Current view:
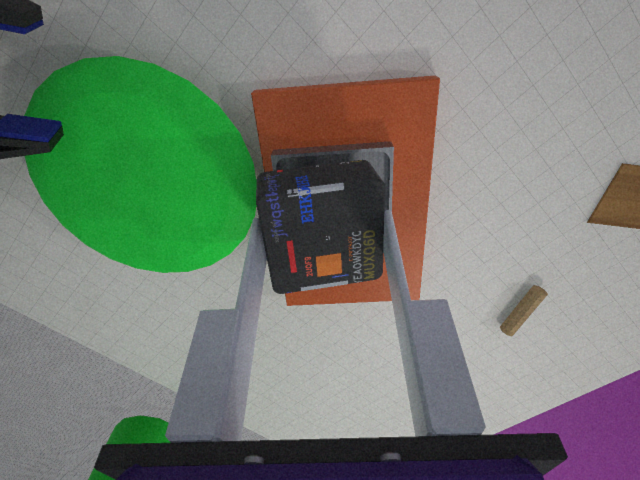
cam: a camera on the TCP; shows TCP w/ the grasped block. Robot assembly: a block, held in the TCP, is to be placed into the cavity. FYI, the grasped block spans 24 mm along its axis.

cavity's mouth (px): [335, 206]
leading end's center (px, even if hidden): [318, 216]
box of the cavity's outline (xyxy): [274, 150, 390, 253]
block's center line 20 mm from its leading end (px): [324, 237]
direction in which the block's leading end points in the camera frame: [-0.14, -0.53, 0.83]
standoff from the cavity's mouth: 13 mm
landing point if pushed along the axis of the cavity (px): [318, 204]
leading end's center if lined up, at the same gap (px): [335, 217]
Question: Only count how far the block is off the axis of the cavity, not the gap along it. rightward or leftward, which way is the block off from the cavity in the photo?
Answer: leftward
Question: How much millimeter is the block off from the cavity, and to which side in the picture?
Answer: 9 mm to the left
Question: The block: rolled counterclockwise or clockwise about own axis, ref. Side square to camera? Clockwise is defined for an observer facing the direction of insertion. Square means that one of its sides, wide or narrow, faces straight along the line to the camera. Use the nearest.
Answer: clockwise
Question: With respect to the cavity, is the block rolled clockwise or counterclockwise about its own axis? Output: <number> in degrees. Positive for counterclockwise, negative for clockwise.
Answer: 0
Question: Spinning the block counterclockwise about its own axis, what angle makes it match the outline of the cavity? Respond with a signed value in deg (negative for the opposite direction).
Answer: 0
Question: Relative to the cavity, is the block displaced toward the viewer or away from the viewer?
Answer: Toward the viewer
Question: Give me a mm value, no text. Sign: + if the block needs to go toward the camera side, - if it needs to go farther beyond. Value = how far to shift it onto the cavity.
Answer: -1
